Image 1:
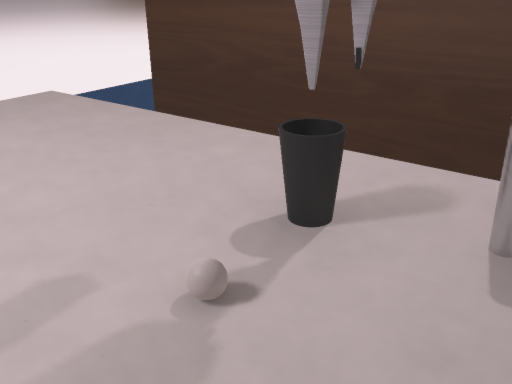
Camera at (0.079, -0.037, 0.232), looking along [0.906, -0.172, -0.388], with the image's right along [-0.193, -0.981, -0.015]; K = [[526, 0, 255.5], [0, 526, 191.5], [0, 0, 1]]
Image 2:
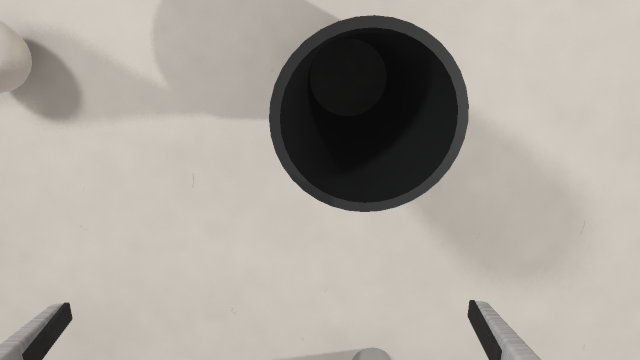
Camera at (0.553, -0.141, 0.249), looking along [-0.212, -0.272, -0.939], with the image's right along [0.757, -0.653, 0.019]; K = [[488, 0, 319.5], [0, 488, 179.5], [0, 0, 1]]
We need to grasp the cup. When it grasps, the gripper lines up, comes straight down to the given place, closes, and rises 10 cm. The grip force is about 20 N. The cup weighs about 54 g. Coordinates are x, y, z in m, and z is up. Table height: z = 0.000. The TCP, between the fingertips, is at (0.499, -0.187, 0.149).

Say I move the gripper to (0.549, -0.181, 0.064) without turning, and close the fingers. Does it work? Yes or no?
Yes

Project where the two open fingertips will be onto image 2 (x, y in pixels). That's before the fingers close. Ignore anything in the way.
(246, 93) and (497, 94)

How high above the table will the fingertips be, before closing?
0.064 m

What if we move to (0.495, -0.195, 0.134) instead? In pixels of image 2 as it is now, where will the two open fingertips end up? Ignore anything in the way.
(108, 305) and (455, 303)

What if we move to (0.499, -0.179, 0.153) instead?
(34, 297) and (452, 295)

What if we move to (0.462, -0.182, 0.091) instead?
(67, 265) and (330, 263)

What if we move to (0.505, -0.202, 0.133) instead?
(153, 298) and (496, 296)
